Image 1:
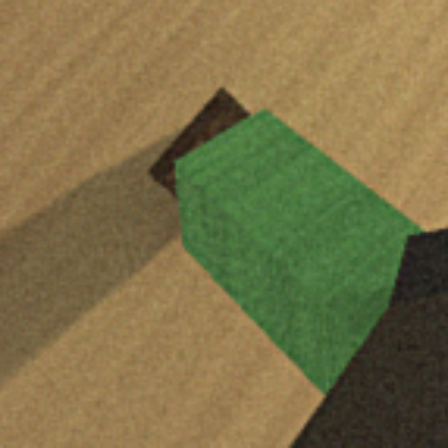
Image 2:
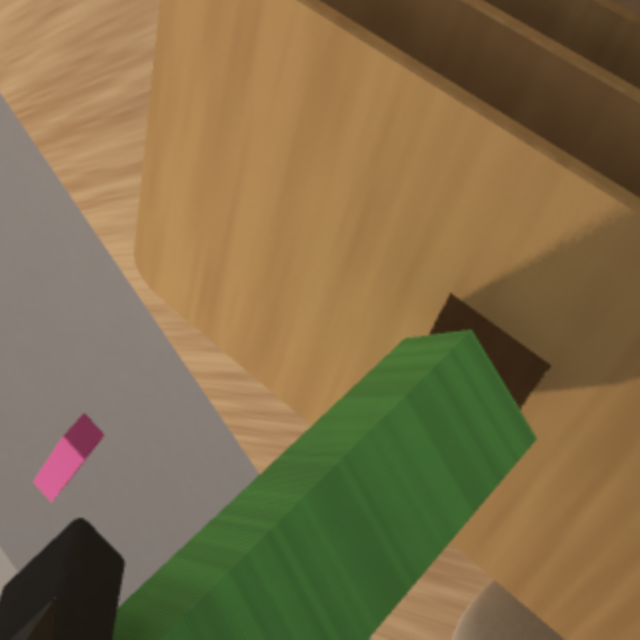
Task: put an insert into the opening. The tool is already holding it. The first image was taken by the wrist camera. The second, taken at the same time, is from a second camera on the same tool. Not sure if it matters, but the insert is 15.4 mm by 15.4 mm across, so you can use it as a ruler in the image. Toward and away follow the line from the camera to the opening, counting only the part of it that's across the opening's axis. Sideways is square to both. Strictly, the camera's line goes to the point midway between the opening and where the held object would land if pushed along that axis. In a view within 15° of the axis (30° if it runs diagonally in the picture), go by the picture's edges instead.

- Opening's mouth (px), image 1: [214, 154]
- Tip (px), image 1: [225, 175]
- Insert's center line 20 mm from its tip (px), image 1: [299, 241]
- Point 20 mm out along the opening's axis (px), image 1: [274, 200]
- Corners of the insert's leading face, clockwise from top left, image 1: [174, 162], [264, 107], [270, 186], [182, 247]
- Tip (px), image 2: [467, 385]
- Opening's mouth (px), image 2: [483, 354]
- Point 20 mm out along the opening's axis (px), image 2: [415, 472]
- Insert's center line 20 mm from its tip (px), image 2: [371, 485]
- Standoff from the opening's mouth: 6.3 mm
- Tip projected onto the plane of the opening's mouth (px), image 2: [487, 351]
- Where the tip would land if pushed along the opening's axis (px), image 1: [207, 161]

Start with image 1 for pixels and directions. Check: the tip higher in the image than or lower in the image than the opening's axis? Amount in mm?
1.3 mm lower

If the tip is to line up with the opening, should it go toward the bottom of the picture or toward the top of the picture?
Up

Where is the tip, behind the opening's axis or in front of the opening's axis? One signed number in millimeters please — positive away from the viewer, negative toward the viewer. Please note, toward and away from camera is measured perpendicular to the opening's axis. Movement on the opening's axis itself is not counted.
-0.2

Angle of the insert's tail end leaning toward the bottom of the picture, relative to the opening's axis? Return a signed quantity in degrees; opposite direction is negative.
2

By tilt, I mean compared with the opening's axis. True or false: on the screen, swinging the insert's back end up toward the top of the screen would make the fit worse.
False

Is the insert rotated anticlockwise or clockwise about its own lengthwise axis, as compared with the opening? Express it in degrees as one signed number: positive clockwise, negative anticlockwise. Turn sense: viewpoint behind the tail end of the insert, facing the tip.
28

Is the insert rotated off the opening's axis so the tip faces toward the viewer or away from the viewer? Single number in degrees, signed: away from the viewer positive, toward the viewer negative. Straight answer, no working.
-11

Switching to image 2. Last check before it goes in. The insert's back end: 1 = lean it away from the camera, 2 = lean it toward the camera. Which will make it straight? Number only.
1
